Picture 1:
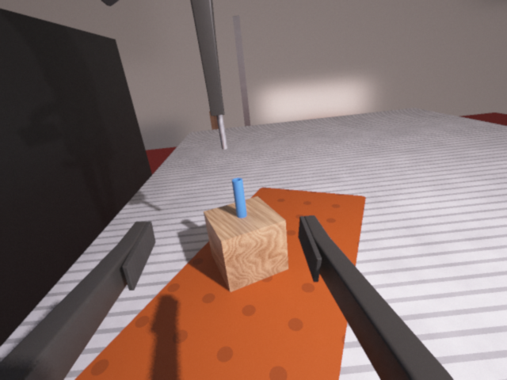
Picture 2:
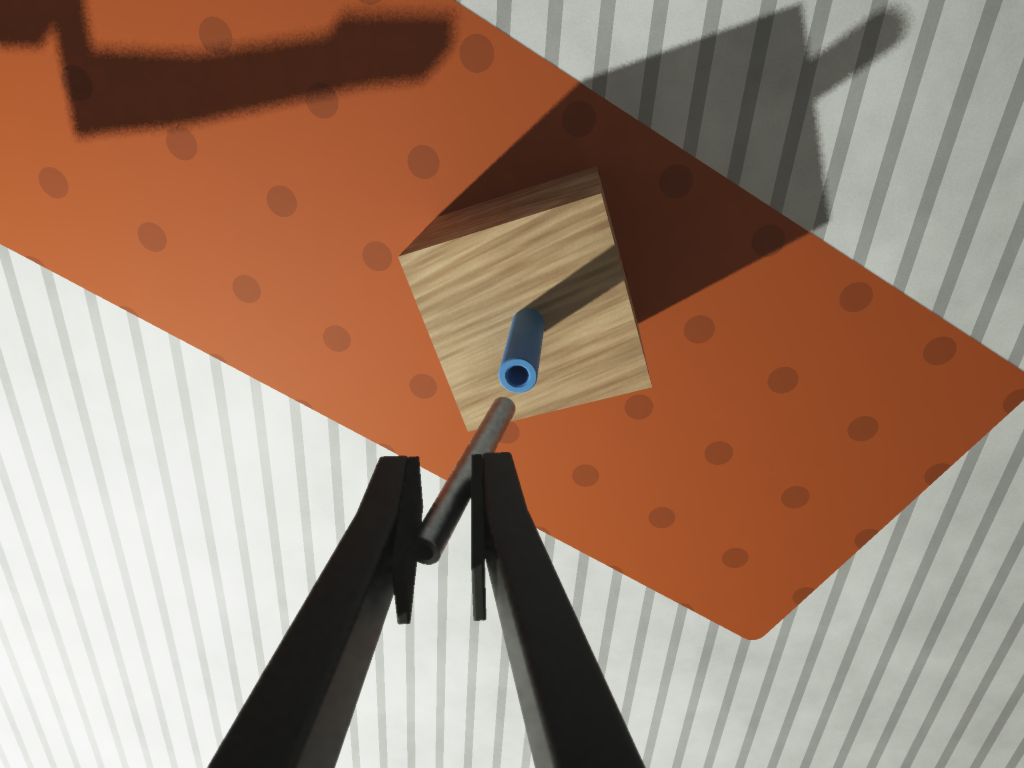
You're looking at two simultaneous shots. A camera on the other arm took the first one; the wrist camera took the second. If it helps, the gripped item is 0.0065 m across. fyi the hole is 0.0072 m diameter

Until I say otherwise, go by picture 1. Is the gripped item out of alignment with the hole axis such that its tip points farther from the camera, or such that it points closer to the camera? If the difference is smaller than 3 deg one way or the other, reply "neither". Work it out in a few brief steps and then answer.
If it were straight, the gripped item would be seen about 76° from end-on
It's seen about 67° from end-on
Its back end leans 76 - 67 = 9° closer to the camera, so its tip points farther from the camera
So: Farther
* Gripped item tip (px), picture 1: x=224, y=148
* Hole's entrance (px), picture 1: x=237, y=179
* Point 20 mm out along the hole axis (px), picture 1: x=234, y=163
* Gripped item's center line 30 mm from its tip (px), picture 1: x=220, y=122
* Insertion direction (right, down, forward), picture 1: [0.10, 0.91, 0.40]
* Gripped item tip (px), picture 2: x=504, y=407
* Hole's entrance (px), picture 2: x=517, y=376
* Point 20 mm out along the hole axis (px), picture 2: x=512, y=403
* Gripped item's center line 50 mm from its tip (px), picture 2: x=442, y=517
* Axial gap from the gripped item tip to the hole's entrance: 39.9 mm
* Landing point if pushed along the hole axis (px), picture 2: x=516, y=350
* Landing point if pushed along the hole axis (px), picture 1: x=229, y=180
